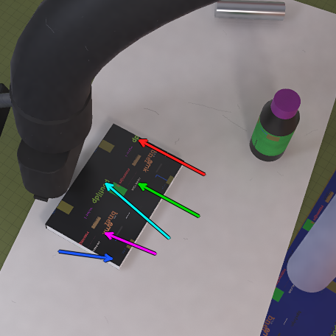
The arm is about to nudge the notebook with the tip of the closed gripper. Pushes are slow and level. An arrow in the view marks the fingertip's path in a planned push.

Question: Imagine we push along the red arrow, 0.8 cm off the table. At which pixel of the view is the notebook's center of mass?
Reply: (116, 193)

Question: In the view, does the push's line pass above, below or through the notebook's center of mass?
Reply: Above it

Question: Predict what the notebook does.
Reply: It slides, and turns counterclockwise by about 30° (seen from above).
